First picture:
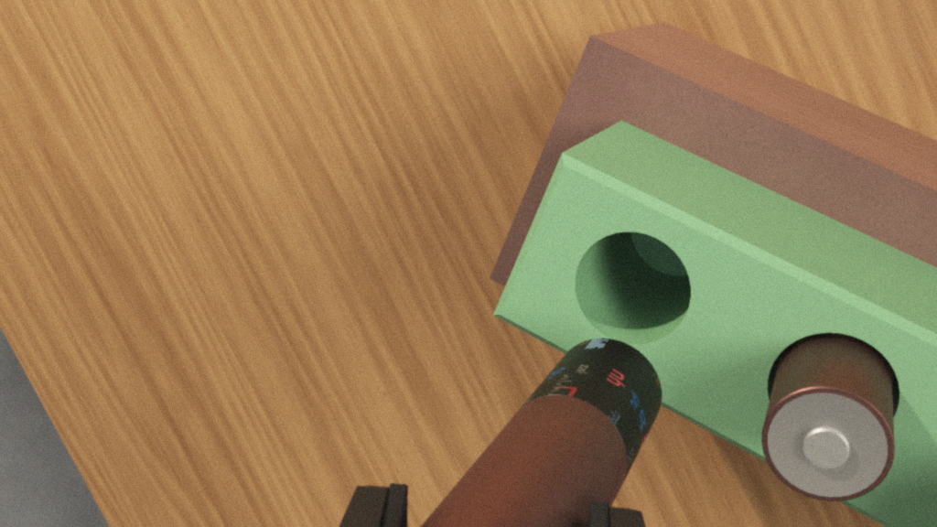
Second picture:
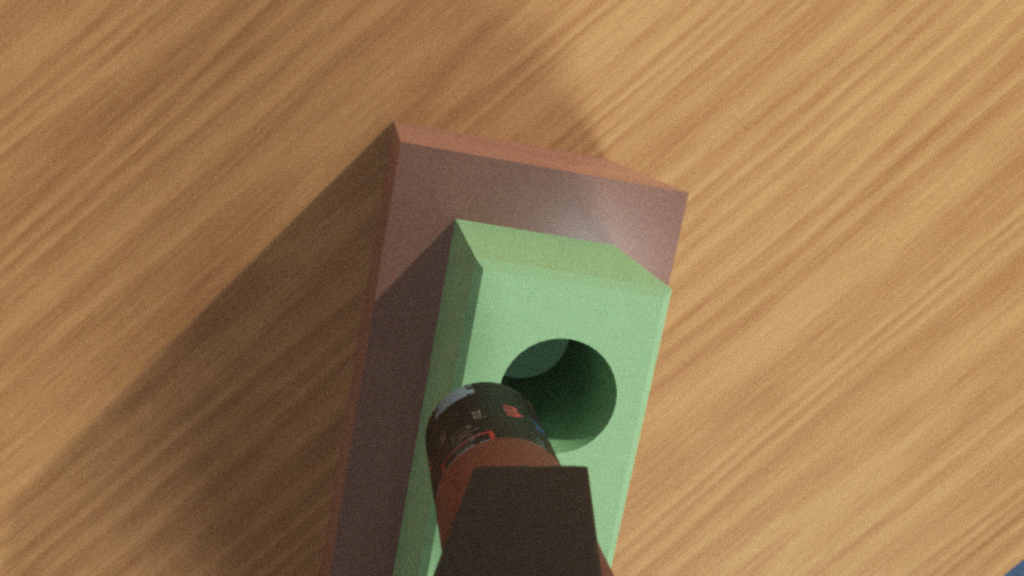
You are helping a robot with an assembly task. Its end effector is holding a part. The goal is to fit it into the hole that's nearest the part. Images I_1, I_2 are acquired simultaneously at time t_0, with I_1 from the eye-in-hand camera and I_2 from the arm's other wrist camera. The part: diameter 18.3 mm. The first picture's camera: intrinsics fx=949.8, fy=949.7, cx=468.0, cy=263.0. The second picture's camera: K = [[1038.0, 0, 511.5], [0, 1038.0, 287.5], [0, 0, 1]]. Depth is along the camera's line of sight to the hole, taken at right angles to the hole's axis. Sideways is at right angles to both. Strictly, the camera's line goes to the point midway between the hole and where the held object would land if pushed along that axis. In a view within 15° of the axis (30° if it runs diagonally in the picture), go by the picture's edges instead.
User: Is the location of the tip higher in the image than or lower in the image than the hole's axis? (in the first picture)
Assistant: lower
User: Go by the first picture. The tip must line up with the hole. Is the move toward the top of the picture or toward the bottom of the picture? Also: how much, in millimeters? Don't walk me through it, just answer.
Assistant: 14.2 mm up
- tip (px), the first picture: (607, 388)
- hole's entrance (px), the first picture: (631, 288)
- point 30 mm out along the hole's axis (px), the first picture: (585, 347)
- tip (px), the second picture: (483, 436)
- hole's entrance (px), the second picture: (558, 396)
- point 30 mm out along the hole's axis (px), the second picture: (594, 462)
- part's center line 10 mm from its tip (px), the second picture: (490, 460)
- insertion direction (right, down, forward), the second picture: [-0.13, -0.21, 0.97]
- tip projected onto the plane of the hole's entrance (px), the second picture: (475, 412)
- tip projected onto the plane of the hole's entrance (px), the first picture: (624, 363)
